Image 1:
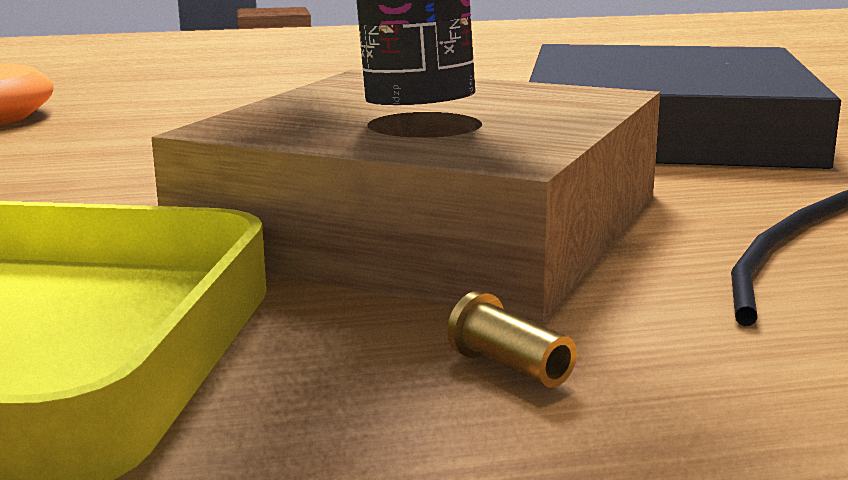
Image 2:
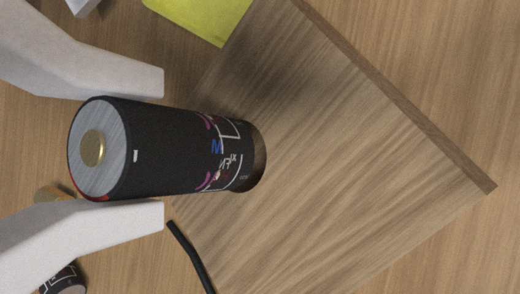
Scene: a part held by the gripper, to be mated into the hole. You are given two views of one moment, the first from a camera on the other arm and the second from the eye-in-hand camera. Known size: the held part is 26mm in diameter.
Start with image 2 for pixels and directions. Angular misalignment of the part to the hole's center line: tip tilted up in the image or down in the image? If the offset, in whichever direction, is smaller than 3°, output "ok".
ok
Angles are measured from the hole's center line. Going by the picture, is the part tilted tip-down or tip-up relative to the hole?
tip-down
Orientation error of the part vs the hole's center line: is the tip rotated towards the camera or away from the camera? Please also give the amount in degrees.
Away, 4.8°
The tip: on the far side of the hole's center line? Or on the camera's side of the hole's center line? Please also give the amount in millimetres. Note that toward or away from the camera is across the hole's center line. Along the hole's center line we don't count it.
Camera's side, 0.2 mm
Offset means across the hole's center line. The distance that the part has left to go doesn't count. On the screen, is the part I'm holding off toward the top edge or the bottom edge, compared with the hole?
top
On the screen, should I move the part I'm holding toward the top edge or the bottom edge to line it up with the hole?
bottom
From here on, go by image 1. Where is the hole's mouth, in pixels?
(424, 124)
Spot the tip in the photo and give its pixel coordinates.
(420, 97)
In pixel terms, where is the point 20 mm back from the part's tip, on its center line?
(413, 10)
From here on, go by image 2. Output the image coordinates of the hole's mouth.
(237, 156)
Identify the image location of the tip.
(225, 153)
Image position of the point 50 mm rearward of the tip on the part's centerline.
(94, 148)
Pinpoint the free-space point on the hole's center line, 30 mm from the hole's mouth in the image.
(171, 157)
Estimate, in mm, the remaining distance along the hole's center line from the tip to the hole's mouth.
6.5 mm
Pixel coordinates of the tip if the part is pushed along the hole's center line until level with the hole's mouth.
(237, 153)
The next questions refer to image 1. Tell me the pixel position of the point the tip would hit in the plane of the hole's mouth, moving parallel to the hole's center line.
(420, 124)
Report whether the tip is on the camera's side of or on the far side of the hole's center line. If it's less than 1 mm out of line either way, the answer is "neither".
neither
